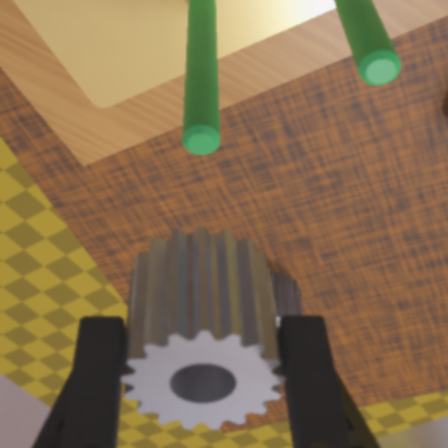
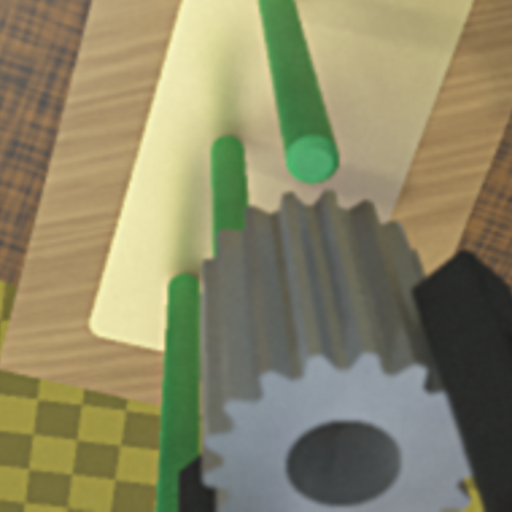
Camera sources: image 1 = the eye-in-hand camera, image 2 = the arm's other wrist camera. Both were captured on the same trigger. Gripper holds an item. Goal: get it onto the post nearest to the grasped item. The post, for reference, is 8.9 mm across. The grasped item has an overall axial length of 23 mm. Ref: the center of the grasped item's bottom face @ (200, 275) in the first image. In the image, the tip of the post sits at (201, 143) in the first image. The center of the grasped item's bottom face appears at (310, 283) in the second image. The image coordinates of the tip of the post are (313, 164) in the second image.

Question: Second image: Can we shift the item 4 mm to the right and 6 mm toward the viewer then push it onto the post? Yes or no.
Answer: No. That move goes the wrong way. Tilt the item's back end 2.7 degrees toward the viewer, pivoting on its leading end. Move the item 4 mm to the right and 6 mm away from the viewer. Then push it straight on.
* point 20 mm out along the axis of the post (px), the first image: (200, 206)
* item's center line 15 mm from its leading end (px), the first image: (201, 342)
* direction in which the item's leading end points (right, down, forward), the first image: [0.00, -0.53, 0.85]
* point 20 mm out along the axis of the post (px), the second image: (333, 249)
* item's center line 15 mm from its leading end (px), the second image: (330, 391)
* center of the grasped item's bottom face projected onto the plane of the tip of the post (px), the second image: (284, 139)
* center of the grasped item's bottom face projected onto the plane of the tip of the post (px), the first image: (201, 165)
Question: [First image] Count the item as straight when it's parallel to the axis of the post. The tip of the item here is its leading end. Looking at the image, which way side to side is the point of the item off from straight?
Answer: Left
